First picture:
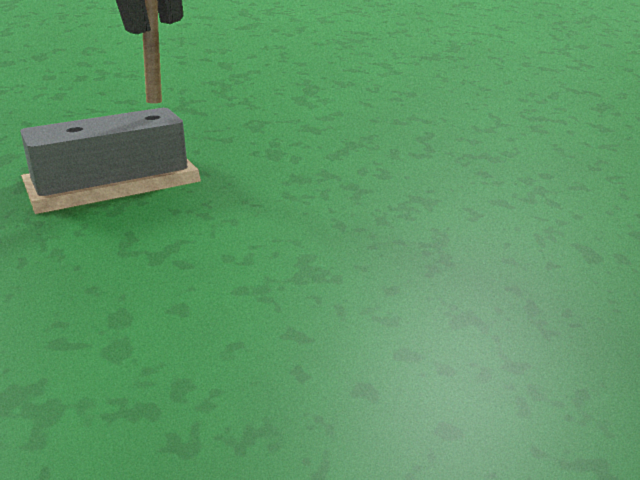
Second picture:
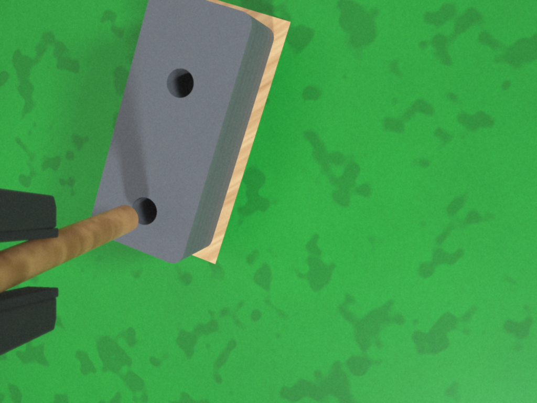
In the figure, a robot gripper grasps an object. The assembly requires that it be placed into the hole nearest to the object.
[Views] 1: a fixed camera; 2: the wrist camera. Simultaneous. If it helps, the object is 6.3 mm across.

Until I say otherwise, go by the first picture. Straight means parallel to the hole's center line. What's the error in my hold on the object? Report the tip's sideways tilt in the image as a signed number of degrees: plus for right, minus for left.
-4°

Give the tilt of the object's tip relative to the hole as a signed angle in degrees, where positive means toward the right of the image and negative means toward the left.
-4°

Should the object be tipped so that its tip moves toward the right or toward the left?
Its tip should move toward the right.

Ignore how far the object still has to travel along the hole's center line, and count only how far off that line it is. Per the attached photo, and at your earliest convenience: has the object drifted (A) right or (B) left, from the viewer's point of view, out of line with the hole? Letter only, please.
A

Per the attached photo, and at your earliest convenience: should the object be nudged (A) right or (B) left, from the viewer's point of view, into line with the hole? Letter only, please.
B

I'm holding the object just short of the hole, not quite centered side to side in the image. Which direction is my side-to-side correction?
Leftward.
